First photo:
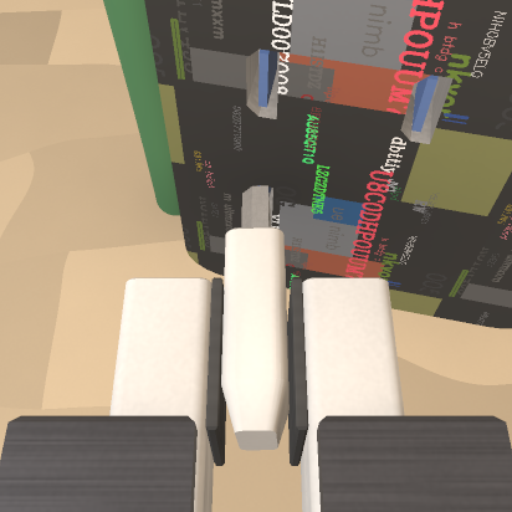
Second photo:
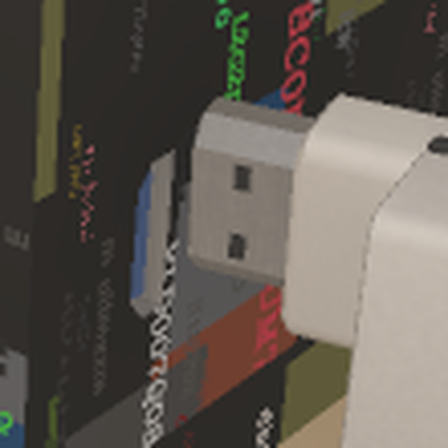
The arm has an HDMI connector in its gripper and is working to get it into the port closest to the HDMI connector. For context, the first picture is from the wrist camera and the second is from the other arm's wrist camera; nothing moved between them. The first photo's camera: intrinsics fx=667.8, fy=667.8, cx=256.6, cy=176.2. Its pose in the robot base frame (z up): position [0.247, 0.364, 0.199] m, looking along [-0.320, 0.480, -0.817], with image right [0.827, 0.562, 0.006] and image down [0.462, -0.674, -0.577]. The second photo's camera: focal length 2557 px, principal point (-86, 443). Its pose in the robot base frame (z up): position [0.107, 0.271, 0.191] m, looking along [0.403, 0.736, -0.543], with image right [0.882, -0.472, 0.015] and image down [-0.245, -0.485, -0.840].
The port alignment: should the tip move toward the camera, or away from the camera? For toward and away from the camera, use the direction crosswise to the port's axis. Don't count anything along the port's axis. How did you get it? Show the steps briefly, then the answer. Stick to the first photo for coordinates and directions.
The first photo: tip at (257, 207), port at (260, 207)
The second photo: tip at (199, 187), port at (151, 239)
Let g be the gap along the axis, d the offset away from the first photo's camera, and s the offset to the right in the first photo
s ≈ -0.5 mm
In the first photo it looks 0.2 mm out along the axis: 0.85 g + 0.53 d = 0.2
In the second photo it looks -5.1 mm across the axis (down is positive): 0.9 d - 0.43 s = -5.1
Solving: g = 3.9 mm, d = -5.9 mm
=> Away

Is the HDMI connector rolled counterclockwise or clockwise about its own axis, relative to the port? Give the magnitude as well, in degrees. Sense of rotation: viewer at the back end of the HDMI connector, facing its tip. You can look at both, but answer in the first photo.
4° counterclockwise

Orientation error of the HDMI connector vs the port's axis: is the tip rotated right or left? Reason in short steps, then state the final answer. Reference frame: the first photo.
Tip at (257, 207)
30 mm back along its center line: (257, 376)
If it were straight, that would be at (216, 372)
The difference has a component of 40.4 px right
At about 6.68 px/mm, that's 40.4 / 6.68 = 6.0 mm
Its back end leans asin(6.0 / 30) = 12° that way, so its tip points left
=> Left
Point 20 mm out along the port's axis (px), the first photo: (236, 304)
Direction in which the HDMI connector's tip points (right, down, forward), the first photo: [0.00, -0.82, 0.57]
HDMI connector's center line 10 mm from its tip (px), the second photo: (320, 216)
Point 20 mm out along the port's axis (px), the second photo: (368, 321)
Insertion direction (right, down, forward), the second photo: [-0.77, -0.35, 0.53]
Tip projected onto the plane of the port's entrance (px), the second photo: (157, 172)
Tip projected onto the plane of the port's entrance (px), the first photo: (261, 189)

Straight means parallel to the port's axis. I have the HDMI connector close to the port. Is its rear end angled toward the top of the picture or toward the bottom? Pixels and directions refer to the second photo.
Top

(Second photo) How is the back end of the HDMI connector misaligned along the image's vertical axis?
Tilted up
